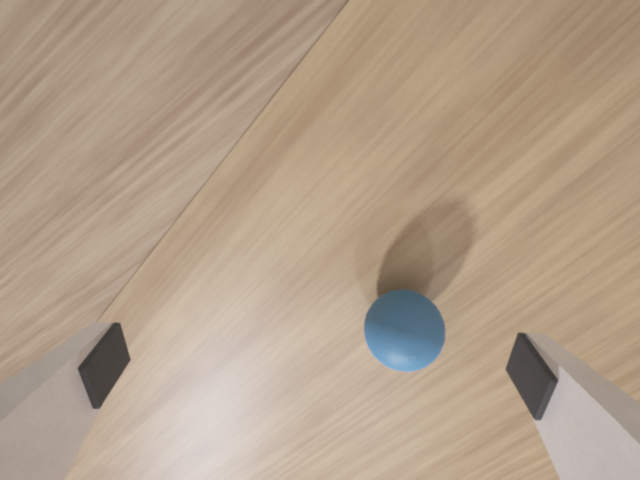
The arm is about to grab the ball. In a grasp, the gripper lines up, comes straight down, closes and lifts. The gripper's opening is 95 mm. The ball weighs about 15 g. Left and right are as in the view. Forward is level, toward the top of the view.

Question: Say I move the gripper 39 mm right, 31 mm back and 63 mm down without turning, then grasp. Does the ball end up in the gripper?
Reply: No.

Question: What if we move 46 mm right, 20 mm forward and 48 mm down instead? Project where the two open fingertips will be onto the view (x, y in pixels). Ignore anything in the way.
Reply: (317, 196) and (597, 203)
